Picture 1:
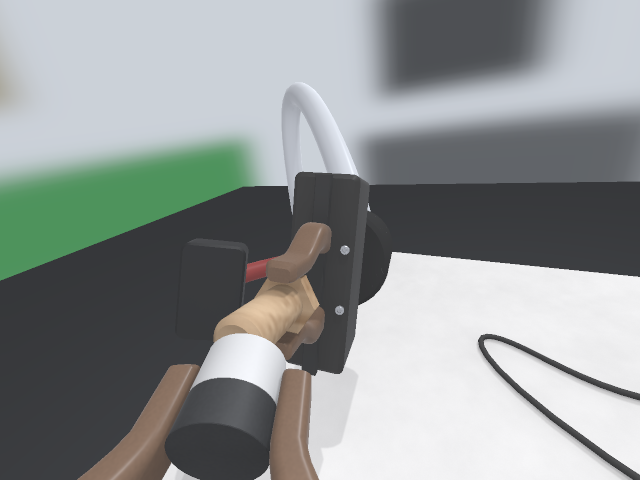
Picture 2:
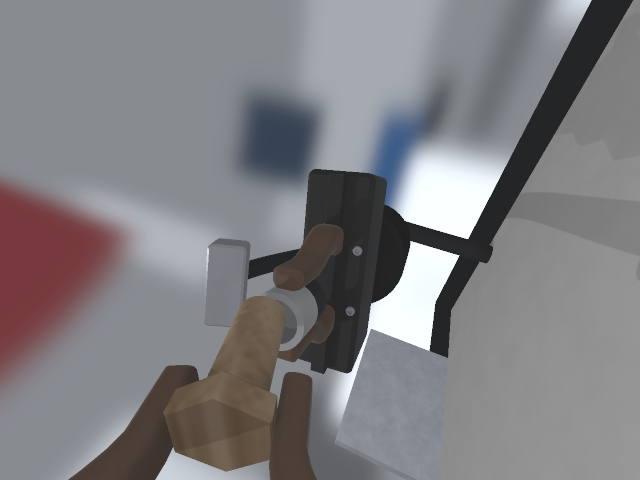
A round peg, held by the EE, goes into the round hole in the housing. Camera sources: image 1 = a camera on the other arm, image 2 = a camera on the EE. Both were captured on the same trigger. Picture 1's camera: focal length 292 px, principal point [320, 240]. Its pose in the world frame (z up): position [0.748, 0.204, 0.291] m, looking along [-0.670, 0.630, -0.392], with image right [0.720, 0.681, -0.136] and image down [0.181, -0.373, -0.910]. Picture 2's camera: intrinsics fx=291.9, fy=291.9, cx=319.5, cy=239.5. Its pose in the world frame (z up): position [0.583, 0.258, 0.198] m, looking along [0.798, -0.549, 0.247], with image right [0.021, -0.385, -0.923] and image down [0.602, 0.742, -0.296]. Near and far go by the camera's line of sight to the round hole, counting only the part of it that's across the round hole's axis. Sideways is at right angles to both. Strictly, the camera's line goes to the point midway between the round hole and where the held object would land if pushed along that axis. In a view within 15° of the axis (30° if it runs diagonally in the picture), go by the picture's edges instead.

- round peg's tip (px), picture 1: [234, 345]
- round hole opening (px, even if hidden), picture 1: [247, 363]
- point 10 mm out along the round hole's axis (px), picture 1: [255, 337]
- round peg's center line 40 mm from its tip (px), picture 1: [286, 301]
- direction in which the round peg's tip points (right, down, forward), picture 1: [-0.27, 0.12, -0.96]
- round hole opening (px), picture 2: [275, 321]
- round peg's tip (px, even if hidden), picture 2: [263, 311]
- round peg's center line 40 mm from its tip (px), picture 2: [224, 424]
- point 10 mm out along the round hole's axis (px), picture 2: [261, 334]
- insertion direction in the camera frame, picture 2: [0.34, -0.15, 0.93]
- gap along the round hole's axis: 2.6 mm
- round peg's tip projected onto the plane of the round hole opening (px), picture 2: [267, 308]
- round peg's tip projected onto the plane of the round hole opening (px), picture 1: [231, 352]
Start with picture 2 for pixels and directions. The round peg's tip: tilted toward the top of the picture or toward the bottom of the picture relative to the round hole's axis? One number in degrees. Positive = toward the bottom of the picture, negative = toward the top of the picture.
-23
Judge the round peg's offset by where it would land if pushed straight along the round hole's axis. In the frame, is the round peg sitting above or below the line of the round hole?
Above
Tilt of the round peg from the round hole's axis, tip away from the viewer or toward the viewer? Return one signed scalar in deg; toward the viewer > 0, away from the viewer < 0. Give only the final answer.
-2
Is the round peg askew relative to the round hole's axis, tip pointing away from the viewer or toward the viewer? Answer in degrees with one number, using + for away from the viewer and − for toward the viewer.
2
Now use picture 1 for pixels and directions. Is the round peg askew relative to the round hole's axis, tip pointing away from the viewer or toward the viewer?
toward
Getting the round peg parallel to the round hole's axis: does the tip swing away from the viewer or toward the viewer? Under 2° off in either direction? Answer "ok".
away
